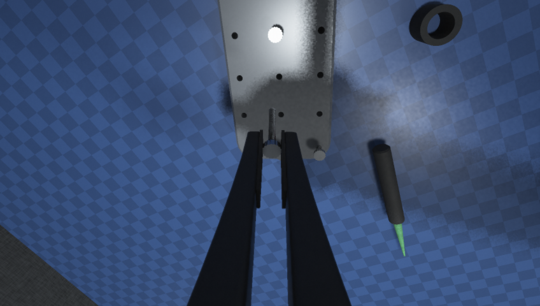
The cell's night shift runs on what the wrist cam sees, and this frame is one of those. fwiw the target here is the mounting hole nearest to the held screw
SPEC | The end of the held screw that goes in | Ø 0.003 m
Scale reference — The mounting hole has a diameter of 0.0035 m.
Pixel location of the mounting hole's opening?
(279,76)
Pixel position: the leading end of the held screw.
(272,110)
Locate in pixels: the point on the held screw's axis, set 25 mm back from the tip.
(271,149)
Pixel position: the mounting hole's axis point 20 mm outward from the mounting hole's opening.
(275,86)
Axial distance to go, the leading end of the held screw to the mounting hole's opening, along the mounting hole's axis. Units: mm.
Hard to tell when looking along the axis: probably 30 to 47 mm. A look from the side would help.
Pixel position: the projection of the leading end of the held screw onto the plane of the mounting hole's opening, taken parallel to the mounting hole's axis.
(280,84)
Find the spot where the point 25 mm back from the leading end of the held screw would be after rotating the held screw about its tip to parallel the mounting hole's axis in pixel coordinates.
(264,135)
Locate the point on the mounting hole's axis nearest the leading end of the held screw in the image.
(271,99)
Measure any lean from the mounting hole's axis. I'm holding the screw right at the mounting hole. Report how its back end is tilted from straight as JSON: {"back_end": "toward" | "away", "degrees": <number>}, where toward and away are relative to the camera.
{"back_end": "away", "degrees": 12}
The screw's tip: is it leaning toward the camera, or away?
toward
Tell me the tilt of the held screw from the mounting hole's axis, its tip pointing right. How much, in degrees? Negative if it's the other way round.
-9
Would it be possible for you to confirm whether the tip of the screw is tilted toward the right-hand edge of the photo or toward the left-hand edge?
It is tilted toward the left-hand edge.
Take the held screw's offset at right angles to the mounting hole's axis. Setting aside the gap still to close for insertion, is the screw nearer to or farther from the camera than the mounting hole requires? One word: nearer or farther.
farther
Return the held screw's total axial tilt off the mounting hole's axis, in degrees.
15 deg
